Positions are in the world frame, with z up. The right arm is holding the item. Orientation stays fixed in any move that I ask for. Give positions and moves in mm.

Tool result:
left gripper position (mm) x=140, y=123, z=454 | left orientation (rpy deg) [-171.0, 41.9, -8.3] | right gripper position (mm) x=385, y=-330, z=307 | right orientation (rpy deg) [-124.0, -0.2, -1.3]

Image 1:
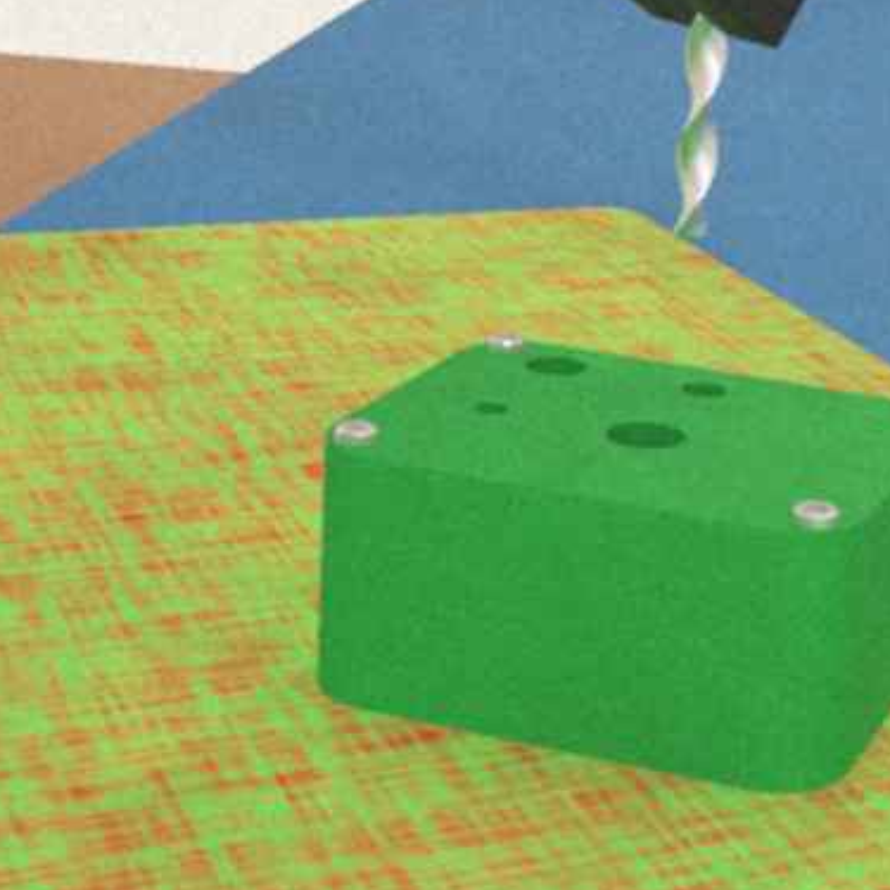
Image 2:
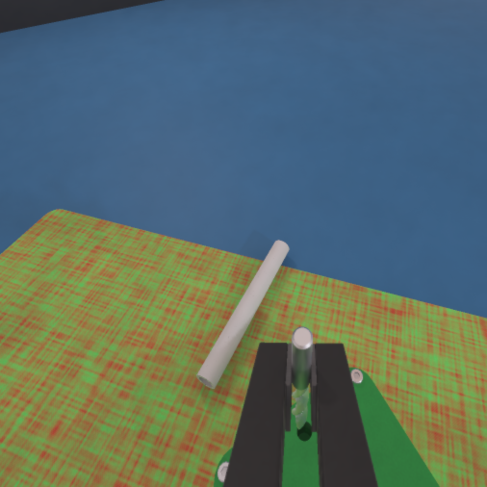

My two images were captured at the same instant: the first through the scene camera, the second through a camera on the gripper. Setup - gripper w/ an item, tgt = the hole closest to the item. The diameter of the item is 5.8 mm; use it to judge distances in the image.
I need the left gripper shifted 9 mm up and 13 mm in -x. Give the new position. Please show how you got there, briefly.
Now at x=140, y=123, z=454
Move by x=-13, y=0, z=9
x: 140 - 13 = 127
y: 123 + 0 = 123
z: 454 + 9 = 463
Answer: x=127, y=123, z=463
